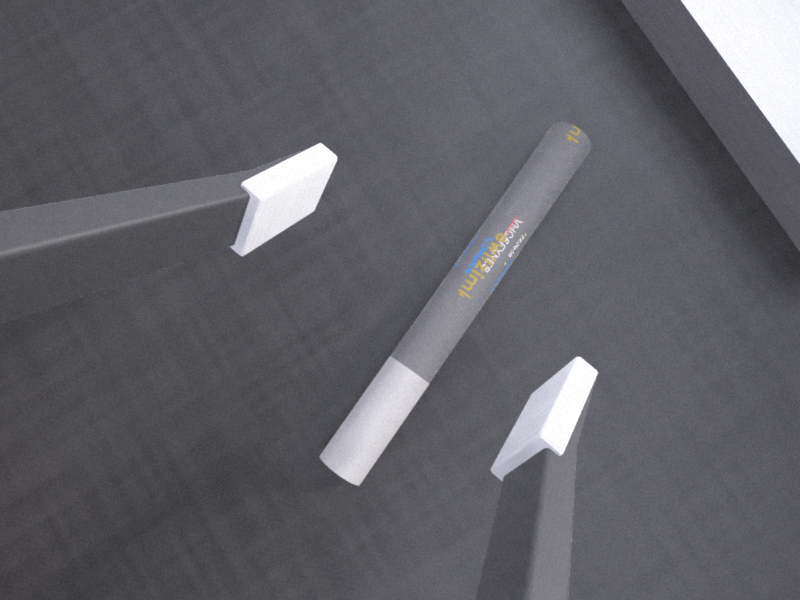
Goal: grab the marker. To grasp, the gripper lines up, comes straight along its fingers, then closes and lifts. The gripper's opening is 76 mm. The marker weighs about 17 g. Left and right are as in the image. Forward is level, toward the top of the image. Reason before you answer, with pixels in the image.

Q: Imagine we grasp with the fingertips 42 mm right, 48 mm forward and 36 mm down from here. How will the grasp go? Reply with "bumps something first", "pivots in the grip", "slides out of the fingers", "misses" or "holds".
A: Open fingertips: [466, 83] and [647, 226]
Their height above the table: 21 mm
Way in: clear.
The fingers overlap it by 2 mm from their tips.
They meet a corner or a slope.
That's too steep for friction to hold.
Answer: slides out of the fingers
